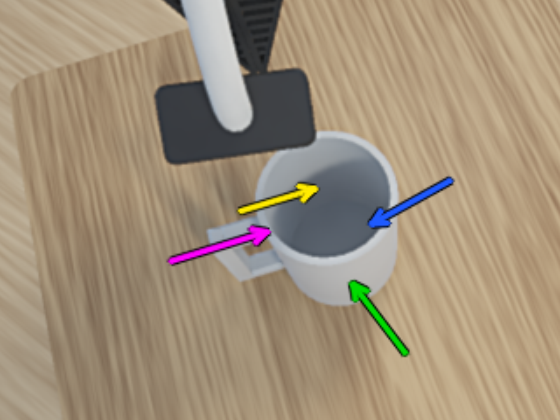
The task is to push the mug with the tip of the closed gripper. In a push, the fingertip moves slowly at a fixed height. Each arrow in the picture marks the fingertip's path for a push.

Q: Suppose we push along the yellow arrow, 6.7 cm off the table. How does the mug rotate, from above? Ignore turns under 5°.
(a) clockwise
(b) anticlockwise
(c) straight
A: a
